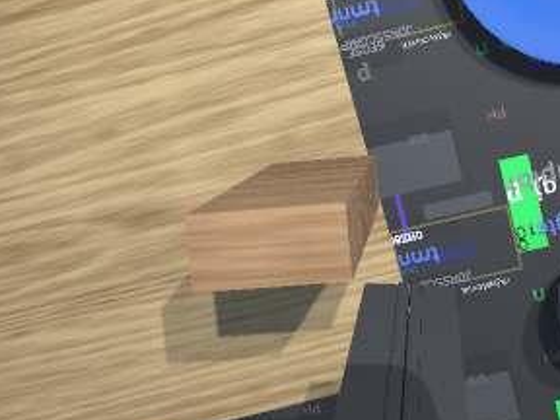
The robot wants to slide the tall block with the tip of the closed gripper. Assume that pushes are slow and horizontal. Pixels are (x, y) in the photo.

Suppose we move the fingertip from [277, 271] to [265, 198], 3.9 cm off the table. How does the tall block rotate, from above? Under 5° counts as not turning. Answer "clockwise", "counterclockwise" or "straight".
clockwise
